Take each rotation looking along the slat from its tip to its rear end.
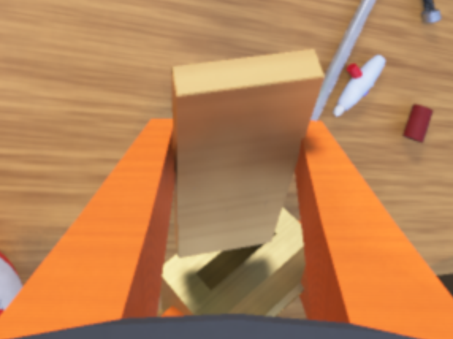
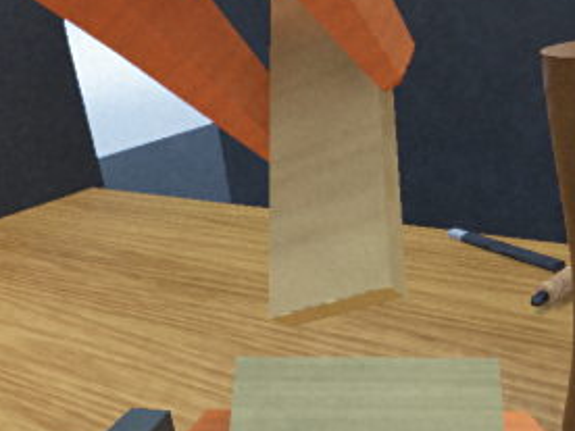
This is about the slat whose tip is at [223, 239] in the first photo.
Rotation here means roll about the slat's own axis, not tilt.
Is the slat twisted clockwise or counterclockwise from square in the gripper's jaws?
Clockwise
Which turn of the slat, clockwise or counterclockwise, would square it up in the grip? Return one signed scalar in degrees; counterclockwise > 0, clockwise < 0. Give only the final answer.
12.3
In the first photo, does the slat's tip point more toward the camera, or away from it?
Away
